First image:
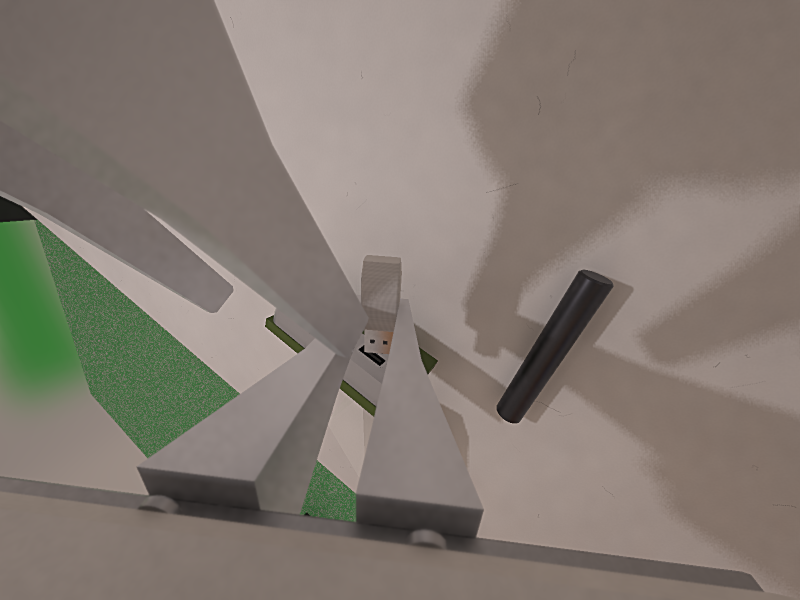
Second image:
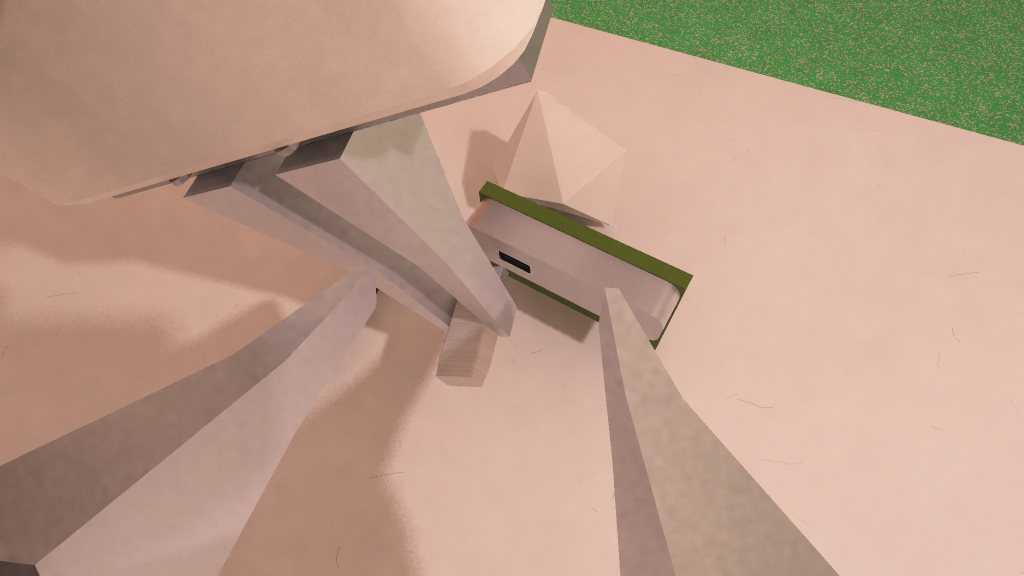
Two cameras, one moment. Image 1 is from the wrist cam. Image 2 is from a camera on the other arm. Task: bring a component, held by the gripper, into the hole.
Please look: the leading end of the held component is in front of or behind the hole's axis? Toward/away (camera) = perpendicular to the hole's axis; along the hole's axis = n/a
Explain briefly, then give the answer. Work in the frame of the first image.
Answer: The first image: tip at (379, 350), hole at (371, 355)
The second image: tip at (490, 270), hole at (514, 262)
Let g be the gap along the axis, d the offset away from the first image's camera, and s the offset to the right in the first image
s ≈ 2.1 mm
In the first image it looks 2.9 mm out along the axis: 0.74 g + 0.67 d - 0.01 s = 2.9
In the second image it looks -5.0 mm across the axis (right is positive): 0.62 d - 0.78 s = -5.0
Solving: g = 8.9 mm, d = -5.4 mm
So: In front
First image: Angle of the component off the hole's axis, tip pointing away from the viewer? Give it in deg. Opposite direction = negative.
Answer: -5
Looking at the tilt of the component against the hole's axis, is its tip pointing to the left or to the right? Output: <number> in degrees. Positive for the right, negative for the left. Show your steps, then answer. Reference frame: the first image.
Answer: Tip at (379, 350)
30 mm back along its center line: (381, 284)
If it were straight, that would be at (404, 294)
The difference has a component of 24.9 px to the left
At about 2.67 px/mm, that's 24.9 / 2.67 = 9.3 mm
Its rear end leans asin(9.3 / 30) = 18° that way, so its tip points to the right
So: 18
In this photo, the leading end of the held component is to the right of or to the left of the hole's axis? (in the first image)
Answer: Right
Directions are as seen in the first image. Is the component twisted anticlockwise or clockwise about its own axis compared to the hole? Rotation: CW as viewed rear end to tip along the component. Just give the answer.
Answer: Anticlockwise
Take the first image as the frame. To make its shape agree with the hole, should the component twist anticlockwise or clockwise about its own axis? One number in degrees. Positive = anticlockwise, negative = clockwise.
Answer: -26
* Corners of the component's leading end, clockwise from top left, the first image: (366, 346), (393, 349), (392, 355), (364, 352)
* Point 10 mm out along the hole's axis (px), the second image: (499, 284)
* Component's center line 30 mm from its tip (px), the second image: (467, 351)
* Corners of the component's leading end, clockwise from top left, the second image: (472, 267), (503, 265), (509, 272), (479, 275)
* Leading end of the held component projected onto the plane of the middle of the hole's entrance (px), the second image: (504, 251)
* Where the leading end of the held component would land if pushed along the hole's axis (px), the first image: (372, 364)
